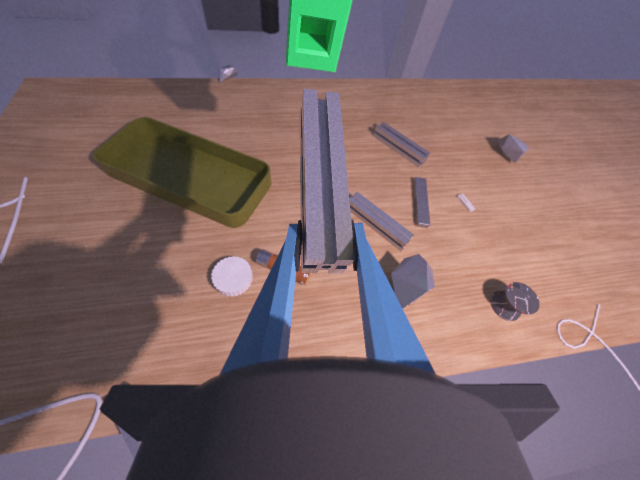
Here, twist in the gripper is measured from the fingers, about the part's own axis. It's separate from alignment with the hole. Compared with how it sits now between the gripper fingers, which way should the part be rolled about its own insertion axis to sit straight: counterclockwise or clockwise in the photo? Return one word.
counterclockwise
